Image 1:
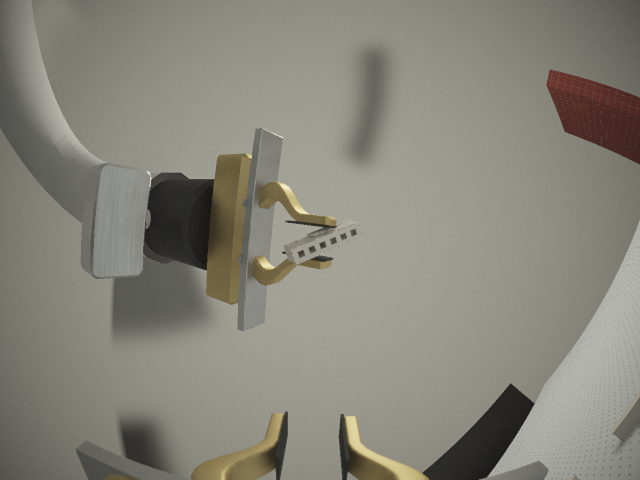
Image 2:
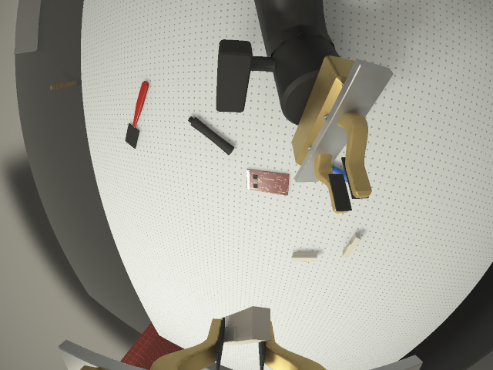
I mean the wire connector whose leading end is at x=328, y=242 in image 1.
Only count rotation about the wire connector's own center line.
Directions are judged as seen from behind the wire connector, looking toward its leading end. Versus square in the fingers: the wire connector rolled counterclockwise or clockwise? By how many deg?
26° clockwise
